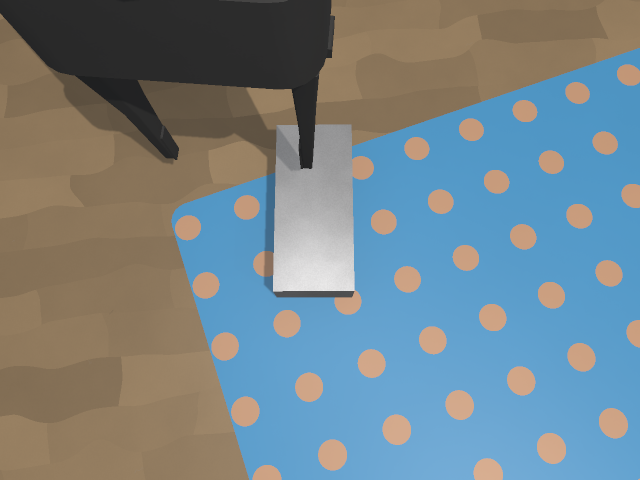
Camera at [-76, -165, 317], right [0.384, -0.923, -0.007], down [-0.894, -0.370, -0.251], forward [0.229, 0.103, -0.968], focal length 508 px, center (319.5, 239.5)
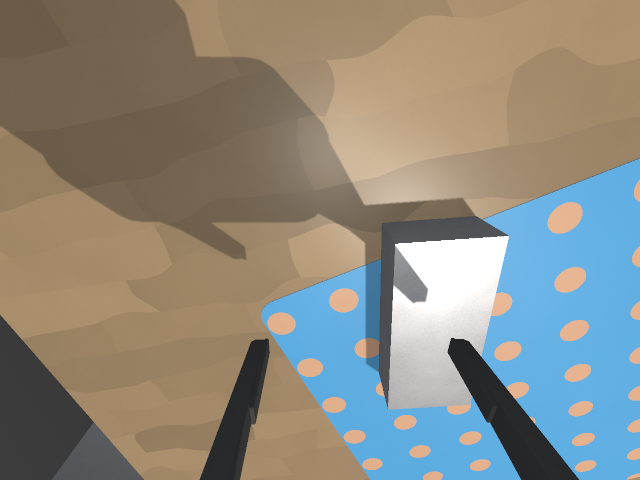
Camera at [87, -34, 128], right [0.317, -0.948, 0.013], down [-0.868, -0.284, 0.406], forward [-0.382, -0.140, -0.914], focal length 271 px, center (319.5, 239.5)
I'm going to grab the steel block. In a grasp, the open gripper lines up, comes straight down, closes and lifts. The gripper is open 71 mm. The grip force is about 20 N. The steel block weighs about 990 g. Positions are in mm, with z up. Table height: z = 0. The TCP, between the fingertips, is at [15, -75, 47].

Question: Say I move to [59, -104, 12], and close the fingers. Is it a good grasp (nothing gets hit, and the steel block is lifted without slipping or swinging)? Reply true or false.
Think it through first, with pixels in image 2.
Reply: Open fingertips: [364, 232] and [515, 233]
Their height above the table: 12 mm
Way in: clear.
The fingers overlap it by 13 mm from their tips.
Width at the pads: 47 mm
Once gripped, the pads press on it head-on.
Weight: about 990 g
Center of mass: [428, 319], 51 mm horizontally from the middle of where it's gripped
That's more twist than the pads can resist.
Answer: false
